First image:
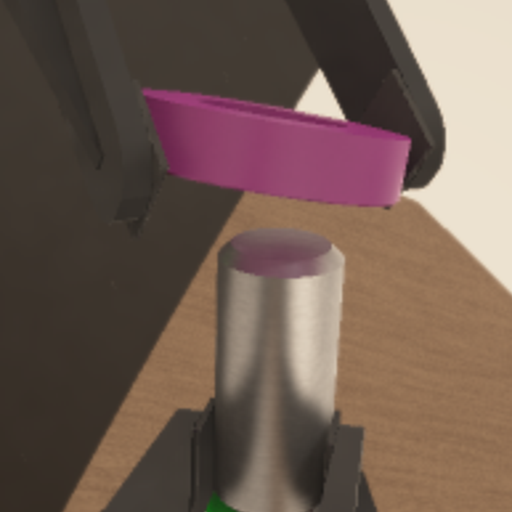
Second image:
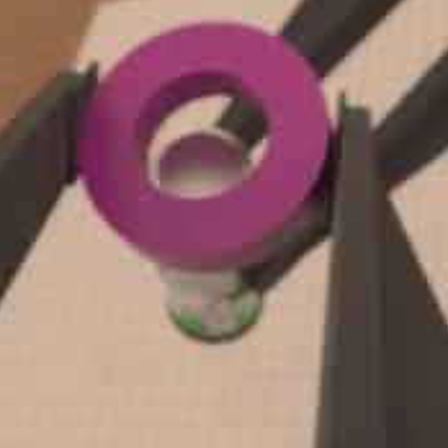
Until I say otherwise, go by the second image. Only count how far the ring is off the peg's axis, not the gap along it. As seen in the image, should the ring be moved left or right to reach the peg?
Left
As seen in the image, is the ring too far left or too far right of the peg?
Too far right
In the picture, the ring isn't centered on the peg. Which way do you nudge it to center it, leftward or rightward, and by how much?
Leftward, 2.4 mm
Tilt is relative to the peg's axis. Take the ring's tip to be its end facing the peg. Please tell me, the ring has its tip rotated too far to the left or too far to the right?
Too far to the right.
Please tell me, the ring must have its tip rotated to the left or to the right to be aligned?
To the left.
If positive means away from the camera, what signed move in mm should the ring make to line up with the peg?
+2.7 mm
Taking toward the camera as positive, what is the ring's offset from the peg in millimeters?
2.7 mm
